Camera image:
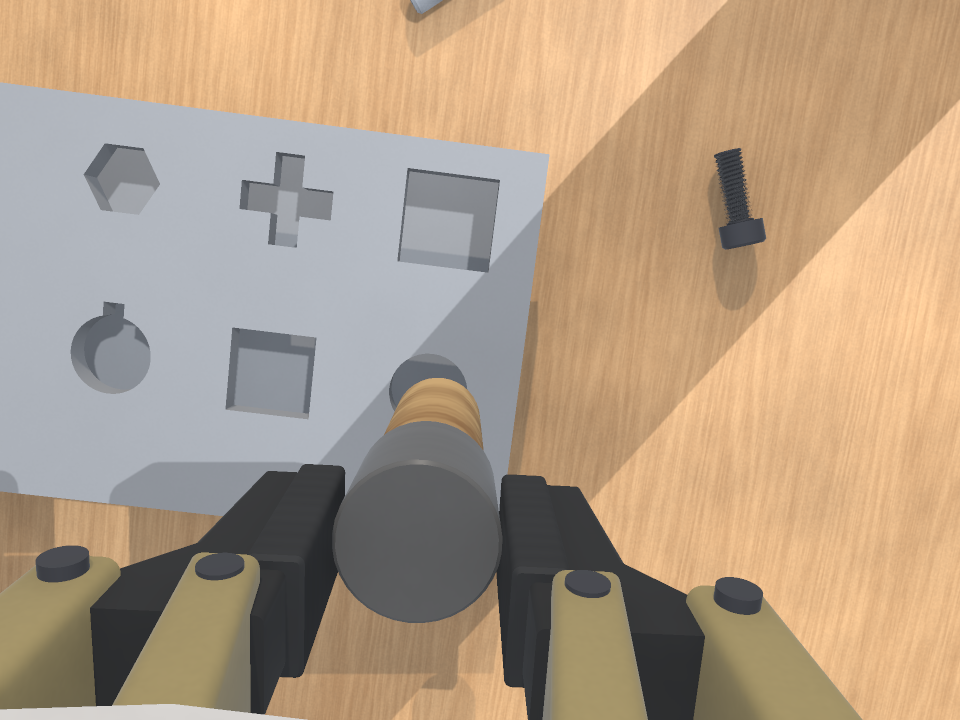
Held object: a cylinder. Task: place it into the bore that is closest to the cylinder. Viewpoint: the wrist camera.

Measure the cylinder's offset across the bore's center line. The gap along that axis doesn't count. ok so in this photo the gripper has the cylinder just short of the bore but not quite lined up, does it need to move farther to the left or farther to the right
farther to the left
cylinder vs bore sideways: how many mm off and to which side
4 mm, right
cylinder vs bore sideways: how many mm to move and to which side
4 mm, left
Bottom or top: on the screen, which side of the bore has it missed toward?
bottom
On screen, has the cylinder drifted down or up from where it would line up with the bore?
Down
